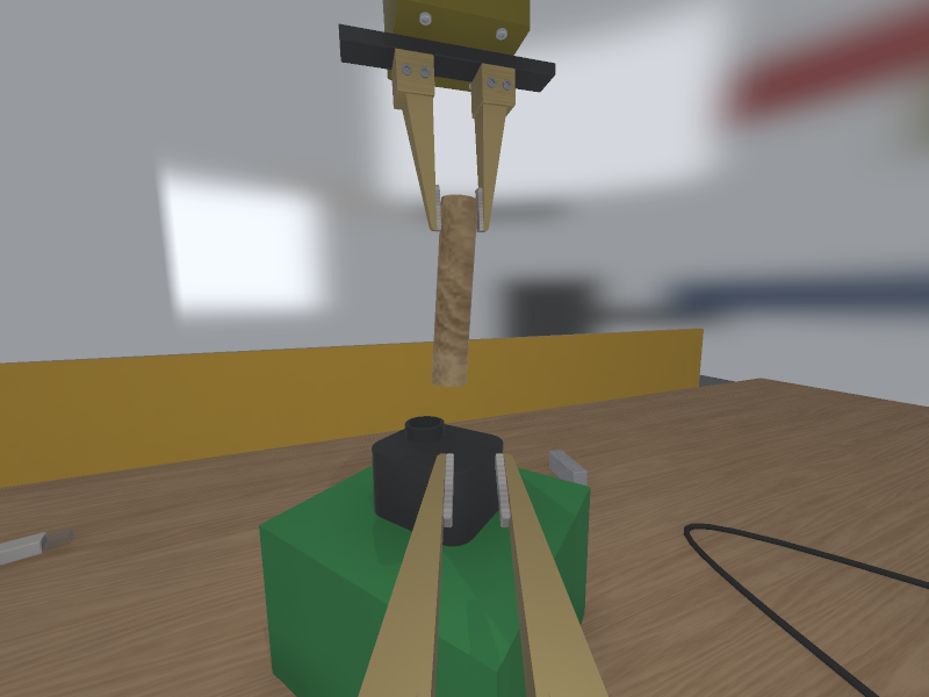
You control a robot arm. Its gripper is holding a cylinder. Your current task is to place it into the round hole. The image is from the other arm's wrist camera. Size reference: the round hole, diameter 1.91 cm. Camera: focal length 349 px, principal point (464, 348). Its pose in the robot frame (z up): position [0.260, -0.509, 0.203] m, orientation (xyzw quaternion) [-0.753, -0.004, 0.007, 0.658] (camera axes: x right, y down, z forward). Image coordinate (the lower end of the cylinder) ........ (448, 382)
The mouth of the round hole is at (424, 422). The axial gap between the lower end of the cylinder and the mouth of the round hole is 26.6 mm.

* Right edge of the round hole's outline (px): (441, 421)
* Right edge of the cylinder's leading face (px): (466, 383)
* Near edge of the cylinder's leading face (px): (449, 386)
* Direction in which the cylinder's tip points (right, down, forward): [-0.06, 0.99, 0.14]
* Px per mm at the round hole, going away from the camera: 0.6
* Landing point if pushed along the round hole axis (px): (449, 429)
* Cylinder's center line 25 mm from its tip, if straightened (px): (448, 336)

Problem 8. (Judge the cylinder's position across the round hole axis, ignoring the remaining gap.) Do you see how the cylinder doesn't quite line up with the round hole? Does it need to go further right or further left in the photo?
It needs to go further left.

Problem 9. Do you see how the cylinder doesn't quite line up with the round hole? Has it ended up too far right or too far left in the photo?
It's ended up too far right.

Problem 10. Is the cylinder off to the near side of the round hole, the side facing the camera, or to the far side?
near

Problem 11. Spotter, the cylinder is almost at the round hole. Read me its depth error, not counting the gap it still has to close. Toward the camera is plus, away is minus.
+13 mm

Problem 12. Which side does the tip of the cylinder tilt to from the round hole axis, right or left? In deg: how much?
4 deg left

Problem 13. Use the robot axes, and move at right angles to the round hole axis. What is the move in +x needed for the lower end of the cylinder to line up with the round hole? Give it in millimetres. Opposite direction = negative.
-15

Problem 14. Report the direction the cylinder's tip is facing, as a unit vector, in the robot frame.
[-0.07, 0.00, -1.00]

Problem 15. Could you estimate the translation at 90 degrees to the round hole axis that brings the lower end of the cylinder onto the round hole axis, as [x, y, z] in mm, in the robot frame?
[-15.1, 11.4, 0.0]

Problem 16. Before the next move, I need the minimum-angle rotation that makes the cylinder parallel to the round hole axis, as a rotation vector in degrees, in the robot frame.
[0, -4, 0]

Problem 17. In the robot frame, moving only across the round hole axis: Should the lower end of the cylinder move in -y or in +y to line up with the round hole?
+y
